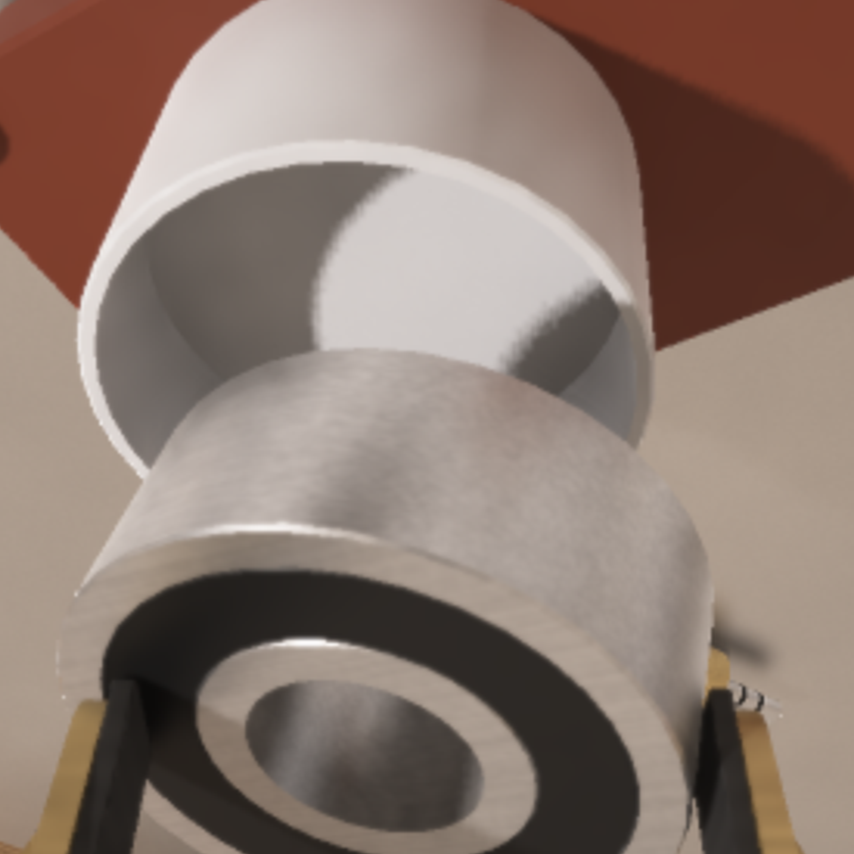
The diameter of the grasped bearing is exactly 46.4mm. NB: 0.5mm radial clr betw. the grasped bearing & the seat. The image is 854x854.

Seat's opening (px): (366, 391)
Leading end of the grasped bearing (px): (426, 573)
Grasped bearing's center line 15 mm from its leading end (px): (374, 727)
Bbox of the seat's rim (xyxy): [95, 162, 637, 566]
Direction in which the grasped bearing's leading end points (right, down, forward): [0.21, -0.61, 0.77]
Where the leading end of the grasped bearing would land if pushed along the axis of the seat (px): (439, 439)
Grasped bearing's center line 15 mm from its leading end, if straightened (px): (410, 735)
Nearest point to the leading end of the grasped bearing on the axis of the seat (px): (345, 525)
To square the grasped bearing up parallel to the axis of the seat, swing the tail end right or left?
Right
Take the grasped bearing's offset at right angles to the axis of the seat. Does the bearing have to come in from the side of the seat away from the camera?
Yes
